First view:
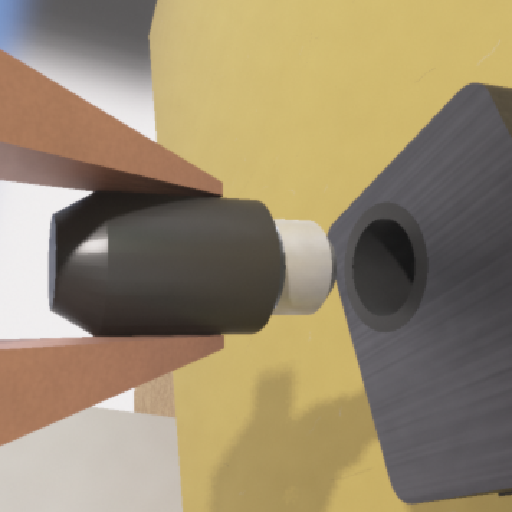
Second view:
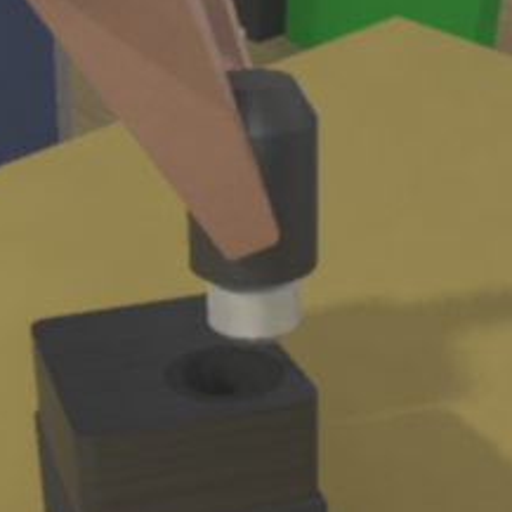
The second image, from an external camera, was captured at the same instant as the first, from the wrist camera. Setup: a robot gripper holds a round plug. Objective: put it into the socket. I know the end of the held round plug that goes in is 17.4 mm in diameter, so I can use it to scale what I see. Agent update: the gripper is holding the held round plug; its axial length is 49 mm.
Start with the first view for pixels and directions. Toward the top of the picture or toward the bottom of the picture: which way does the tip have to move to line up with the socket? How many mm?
up, 0.4 mm
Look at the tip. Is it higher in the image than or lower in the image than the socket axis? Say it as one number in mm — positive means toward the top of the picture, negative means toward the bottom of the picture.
-0.4
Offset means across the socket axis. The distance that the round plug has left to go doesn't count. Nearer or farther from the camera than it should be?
farther
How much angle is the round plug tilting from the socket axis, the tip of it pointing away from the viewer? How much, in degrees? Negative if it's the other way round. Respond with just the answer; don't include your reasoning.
0.0
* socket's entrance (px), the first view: (381, 267)
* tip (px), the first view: (318, 268)
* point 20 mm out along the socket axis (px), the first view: (282, 264)
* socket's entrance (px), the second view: (224, 373)
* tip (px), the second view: (254, 330)
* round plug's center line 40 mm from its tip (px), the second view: (250, 126)
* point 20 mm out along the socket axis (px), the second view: (221, 278)
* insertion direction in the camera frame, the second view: [0.05, 0.92, 0.39]
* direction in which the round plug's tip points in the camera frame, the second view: [0.05, 0.92, 0.39]
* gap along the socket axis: 9.3 mm
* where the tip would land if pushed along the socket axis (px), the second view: (255, 374)
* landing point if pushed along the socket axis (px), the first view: (361, 269)
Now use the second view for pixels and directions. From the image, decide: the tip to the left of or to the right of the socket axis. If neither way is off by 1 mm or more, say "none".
right
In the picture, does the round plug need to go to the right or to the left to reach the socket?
It needs to go to the left.
